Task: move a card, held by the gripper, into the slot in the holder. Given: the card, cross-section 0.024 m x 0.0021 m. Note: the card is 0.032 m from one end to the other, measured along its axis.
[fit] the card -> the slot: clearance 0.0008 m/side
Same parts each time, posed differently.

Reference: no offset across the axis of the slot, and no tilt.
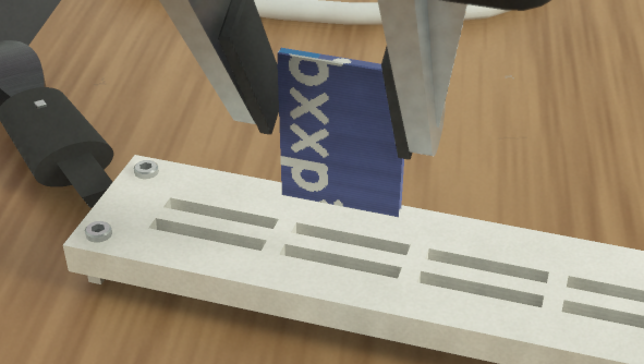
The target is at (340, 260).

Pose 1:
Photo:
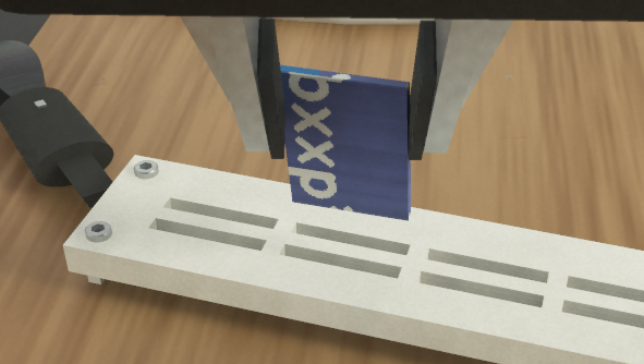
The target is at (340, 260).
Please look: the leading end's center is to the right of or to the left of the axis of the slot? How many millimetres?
right, 2 mm
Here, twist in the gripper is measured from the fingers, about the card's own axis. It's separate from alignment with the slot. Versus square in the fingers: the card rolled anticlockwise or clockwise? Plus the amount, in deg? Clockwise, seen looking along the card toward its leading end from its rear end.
clockwise, 16.1°
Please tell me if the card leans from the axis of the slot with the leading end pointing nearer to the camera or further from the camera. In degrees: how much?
further, 5.4°
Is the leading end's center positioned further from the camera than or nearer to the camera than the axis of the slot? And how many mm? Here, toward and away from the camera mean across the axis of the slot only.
0 mm
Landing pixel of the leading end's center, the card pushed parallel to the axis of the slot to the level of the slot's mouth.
(350, 260)

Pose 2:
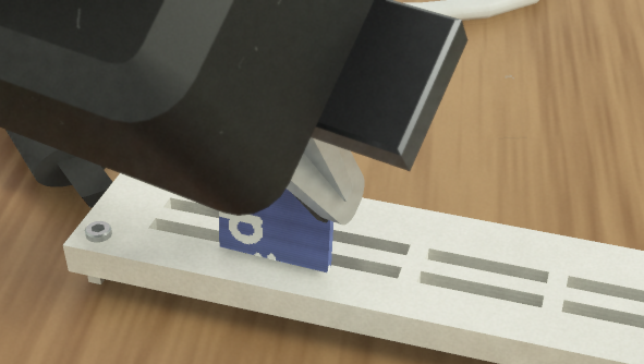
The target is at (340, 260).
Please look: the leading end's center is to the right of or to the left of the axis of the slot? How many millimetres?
left, 14 mm
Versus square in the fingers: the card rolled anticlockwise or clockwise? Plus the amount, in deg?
anticlockwise, 8.6°
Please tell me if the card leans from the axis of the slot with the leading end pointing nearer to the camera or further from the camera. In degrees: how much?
nearer, 7.2°
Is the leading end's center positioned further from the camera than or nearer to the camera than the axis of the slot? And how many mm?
0 mm
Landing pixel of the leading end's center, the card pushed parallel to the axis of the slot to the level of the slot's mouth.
(274, 261)

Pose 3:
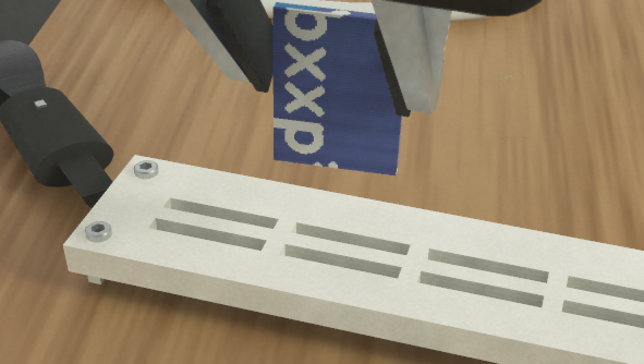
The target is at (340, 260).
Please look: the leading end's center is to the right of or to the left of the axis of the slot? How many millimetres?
left, 1 mm
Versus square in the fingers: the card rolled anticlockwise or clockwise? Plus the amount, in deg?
anticlockwise, 6.8°
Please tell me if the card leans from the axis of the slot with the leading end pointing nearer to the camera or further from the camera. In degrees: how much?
nearer, 1.6°
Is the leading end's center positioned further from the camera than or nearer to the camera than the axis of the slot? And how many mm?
further, 1 mm
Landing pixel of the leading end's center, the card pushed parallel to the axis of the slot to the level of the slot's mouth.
(334, 256)

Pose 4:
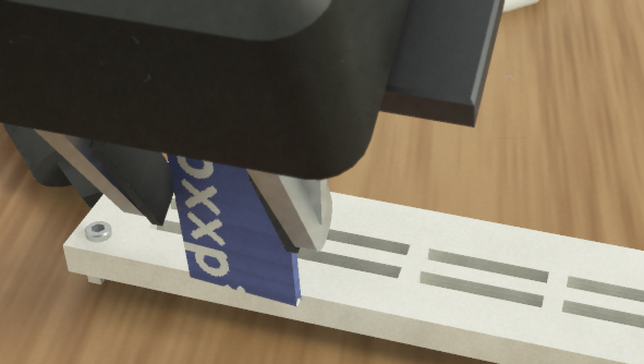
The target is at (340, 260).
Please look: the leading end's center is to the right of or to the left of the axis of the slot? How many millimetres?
left, 19 mm
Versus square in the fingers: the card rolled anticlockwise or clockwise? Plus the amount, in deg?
clockwise, 7.7°
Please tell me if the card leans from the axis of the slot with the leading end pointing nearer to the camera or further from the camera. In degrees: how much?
nearer, 0.6°
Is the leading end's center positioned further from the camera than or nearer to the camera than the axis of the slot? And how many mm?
nearer, 9 mm
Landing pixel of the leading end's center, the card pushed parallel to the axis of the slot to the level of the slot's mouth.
(245, 292)

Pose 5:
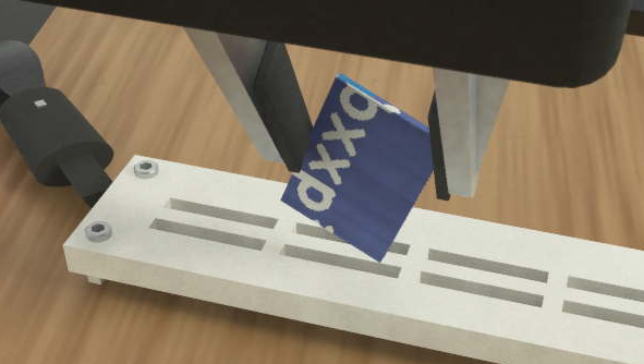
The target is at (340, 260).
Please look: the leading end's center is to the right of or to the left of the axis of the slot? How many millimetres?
left, 2 mm
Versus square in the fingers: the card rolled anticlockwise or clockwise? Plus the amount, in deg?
clockwise, 7.7°
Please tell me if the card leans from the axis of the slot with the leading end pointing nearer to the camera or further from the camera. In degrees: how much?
further, 2.9°
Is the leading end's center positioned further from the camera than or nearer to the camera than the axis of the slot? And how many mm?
further, 1 mm
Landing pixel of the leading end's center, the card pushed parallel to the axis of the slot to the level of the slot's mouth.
(331, 258)

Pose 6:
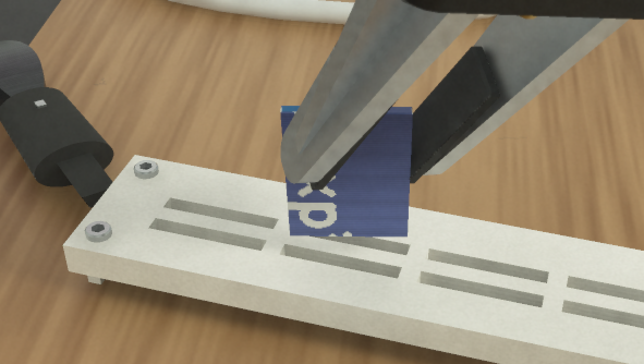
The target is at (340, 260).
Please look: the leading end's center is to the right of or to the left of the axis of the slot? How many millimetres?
right, 2 mm
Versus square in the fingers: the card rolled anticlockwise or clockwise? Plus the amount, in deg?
clockwise, 26.2°
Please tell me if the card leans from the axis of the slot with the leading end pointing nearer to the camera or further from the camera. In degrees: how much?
further, 6.0°
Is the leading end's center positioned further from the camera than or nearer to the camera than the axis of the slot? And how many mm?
further, 1 mm
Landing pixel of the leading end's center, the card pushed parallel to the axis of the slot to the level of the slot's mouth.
(348, 256)

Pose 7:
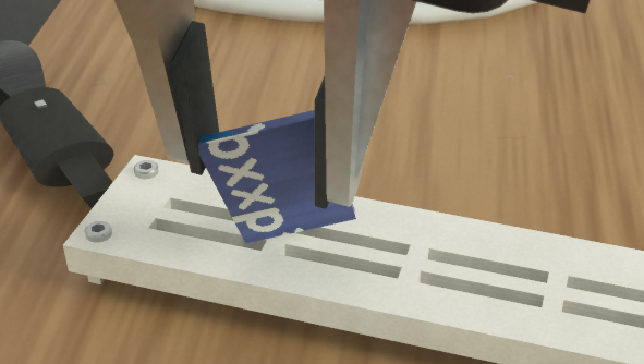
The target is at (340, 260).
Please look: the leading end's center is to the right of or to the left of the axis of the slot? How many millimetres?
left, 8 mm
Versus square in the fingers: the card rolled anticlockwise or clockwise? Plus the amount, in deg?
anticlockwise, 23.2°
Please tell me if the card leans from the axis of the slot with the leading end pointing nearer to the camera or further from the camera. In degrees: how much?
further, 14.3°
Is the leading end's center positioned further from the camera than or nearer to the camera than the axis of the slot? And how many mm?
further, 7 mm
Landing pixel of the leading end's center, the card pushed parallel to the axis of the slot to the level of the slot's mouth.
(300, 240)
